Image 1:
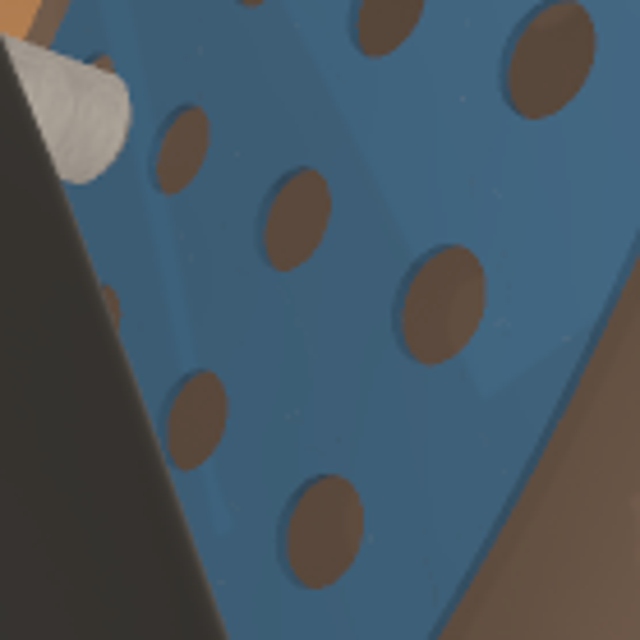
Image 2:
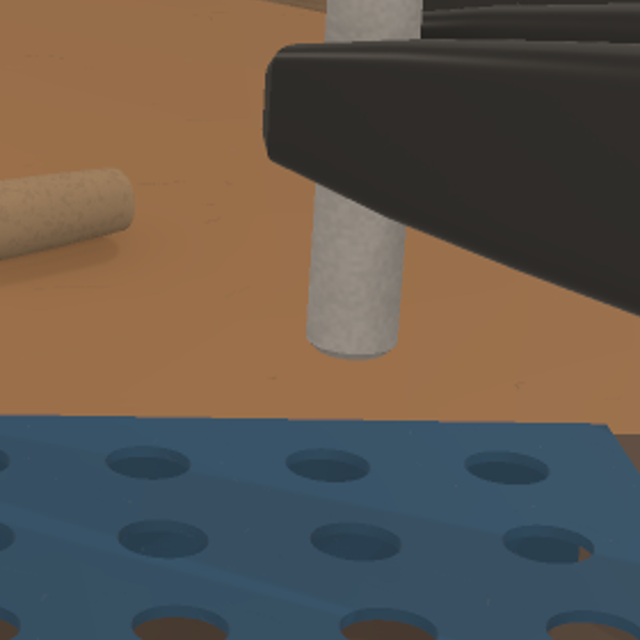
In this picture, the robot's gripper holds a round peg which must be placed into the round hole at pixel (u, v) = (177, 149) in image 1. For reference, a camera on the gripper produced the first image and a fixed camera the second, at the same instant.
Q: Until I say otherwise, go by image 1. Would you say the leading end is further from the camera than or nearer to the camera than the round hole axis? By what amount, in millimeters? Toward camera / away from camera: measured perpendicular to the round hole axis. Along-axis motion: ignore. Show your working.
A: Image 1: leading end at (102, 131), round hole at (177, 149)
Image 2: leading end at (351, 347), round hole at (163, 538)
Let g be the gap along the axis, d the offset away from image 1's camera, and s the offset downward in image 1
s ≈ 0.8 mm
In image 1 it looks 7.6 mm out along the axis: 0.82 g + 0.58 d = 7.6
In image 2 it looks 22.6 mm across the axis (right is positive): -0.97 d + 0.24 s = 22.6
Solving: g = 25.6 mm, d = -23.1 mm
=> nearer, 23.1 mm
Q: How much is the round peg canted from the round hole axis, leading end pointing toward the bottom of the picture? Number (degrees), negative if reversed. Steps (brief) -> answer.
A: Leading end at (102, 131)
10 mm back along its center line: (19, 102)
If it were straight, that would be at (19, 102)
The difference has a component of 0.0 px toward the bottom of the picture
At about 10.35 px/mm, that's 0.0 / 10.35 = 0.0 mm
Its back end leans asin(0.0 / 10) = 0° that way
=> 0
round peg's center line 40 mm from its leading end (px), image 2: (372, 40)
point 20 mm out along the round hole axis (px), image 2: (170, 393)
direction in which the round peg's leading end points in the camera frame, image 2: [-0.02, 0.96, 0.29]
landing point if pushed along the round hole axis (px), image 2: (338, 533)
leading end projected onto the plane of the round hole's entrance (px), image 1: (291, 191)
